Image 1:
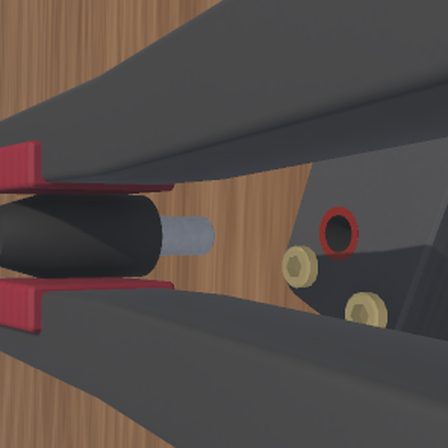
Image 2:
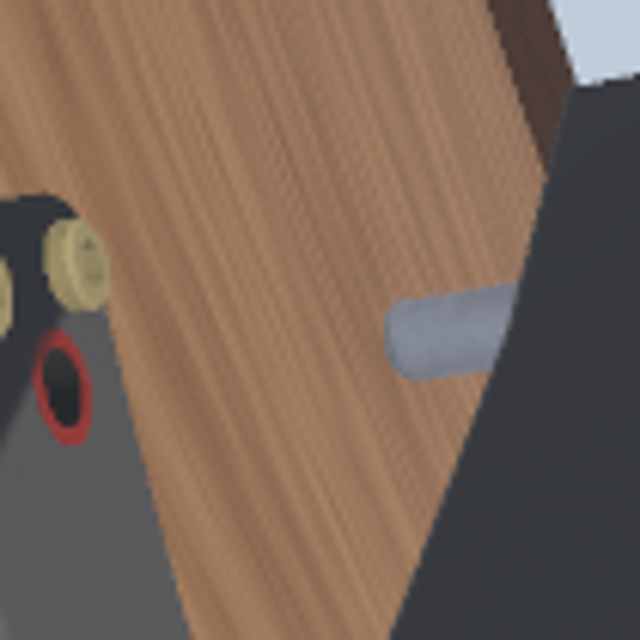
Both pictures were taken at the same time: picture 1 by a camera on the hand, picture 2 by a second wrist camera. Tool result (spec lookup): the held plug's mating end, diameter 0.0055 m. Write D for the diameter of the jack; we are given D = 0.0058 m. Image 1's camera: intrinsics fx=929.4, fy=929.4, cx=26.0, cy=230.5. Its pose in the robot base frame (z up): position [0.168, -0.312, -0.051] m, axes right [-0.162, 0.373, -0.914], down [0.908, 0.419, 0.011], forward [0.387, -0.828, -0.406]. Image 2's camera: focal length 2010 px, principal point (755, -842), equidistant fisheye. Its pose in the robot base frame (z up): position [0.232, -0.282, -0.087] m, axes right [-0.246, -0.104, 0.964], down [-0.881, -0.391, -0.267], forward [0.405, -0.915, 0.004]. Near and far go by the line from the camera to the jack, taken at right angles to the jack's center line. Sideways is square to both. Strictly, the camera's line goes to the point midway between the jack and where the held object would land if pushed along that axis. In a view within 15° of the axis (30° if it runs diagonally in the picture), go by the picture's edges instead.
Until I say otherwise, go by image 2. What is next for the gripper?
It's lined up and straight, so slide it straight in.
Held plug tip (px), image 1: (206, 235)
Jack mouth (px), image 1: (338, 233)
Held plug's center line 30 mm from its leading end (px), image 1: (13, 236)
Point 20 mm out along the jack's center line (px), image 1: (230, 235)
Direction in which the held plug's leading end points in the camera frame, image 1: [0.91, 0.00, 0.41]
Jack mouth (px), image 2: (63, 387)
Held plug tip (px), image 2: (393, 343)
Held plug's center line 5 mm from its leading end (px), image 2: (467, 332)
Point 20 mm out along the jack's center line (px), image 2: (335, 353)
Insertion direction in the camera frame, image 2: [-0.96, 0.27, 0.00]
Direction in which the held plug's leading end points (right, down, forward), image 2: [-0.97, 0.26, 0.00]
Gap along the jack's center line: 24.0 mm
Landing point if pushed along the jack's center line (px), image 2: (63, 386)
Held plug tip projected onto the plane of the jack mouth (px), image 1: (337, 233)
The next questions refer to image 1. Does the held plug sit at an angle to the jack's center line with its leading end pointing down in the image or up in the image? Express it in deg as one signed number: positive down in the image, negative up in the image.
1
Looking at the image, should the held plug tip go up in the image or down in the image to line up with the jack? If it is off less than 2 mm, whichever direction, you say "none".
none
